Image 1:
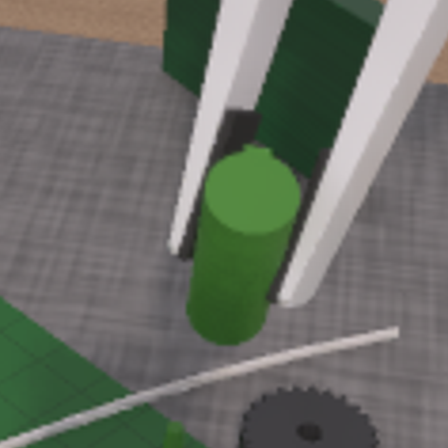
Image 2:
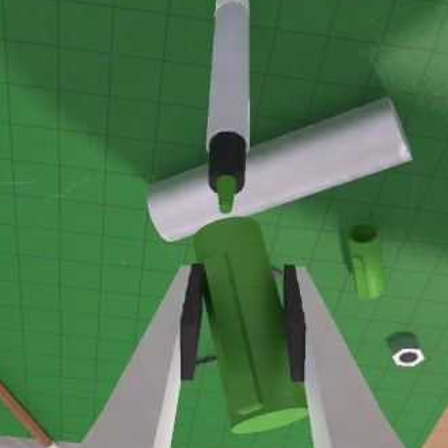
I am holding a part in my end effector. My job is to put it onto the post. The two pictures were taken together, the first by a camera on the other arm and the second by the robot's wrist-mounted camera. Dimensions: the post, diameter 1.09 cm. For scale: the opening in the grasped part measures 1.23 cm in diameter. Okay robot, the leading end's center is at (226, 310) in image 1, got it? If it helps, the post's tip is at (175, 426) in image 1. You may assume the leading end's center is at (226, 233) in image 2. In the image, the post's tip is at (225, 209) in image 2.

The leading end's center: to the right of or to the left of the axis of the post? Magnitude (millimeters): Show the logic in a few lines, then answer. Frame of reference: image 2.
Leading end at (226, 233), post at (225, 209)
Gap along the axis ≈ 21.5 mm
Pushed straight on, it lands at (228, 169)
Its miss has a component of 1.1 px right
Scale that way ≈ 3.96 px/mm
Offset = 1.1 / 3.96 = 0.3 mm
So: Right, 0.3 mm
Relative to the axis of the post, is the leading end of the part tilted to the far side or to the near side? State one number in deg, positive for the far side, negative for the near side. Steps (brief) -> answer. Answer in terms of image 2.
If it were straight, the part would be seen about 46° from end-on
It's seen about 65° from end-on
Its rear end leans 65 - 46 = 19° to the far side, so its leading end points to the near side
So: -19
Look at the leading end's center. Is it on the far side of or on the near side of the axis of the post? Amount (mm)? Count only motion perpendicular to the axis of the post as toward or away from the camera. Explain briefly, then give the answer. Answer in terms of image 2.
Image 2: leading end at (226, 233), post at (225, 209)
Image 1: leading end at (226, 310), post at (175, 426)
Let g be the gap along the axis, d the offset away from image 2's camera, and s the offset to the right in image 2
s ≈ 0.3 mm
In image 2 it looks 5.2 mm out along the axis: 0.69 g + 0.72 d = 5.2
In image 1 it looks 23.1 mm out along the axis: 0.72 g - 0.58 d - 0.39 s = 23.1
Solving: g = 21.5 mm, d = -13.4 mm
So: Near side, 13.4 mm
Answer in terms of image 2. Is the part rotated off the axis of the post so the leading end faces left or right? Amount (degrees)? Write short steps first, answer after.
Leading end at (226, 233)
30 mm back along its center line: (258, 368)
If it were straight, that would be at (222, 349)
The difference has a component of 37.6 px right
At about 5.2 px/mm, that's 37.6 / 5.2 = 7.2 mm
Its rear end leans asin(7.2 / 30) = 14° that way, so its leading end points left
So: Left, 14°
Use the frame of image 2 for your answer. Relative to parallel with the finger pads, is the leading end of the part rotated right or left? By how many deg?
Left, 13°
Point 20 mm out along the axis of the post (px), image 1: (182, 350)
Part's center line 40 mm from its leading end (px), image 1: (252, 192)
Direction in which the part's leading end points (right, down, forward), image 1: [-0.07, 0.36, 0.93]
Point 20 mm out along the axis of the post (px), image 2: (223, 268)
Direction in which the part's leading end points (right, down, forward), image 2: [-0.21, -0.81, 0.55]
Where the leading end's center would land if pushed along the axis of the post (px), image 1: (216, 392)
